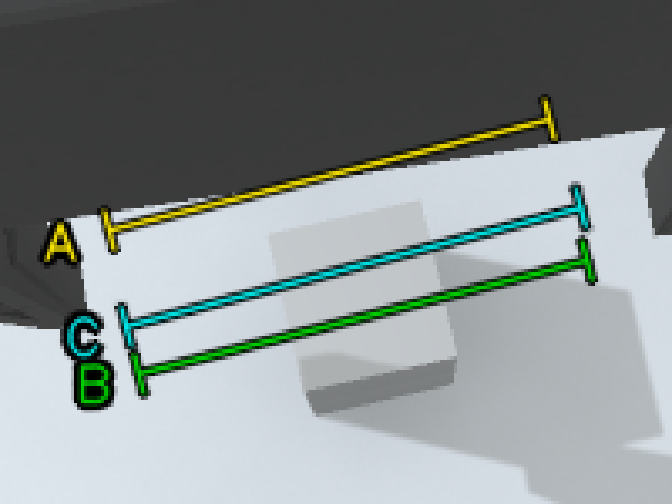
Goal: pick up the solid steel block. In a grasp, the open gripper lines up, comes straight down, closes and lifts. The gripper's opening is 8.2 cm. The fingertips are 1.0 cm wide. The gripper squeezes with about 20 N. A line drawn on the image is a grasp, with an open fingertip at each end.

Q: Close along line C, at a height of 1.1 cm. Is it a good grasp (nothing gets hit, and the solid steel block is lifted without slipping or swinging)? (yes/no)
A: yes
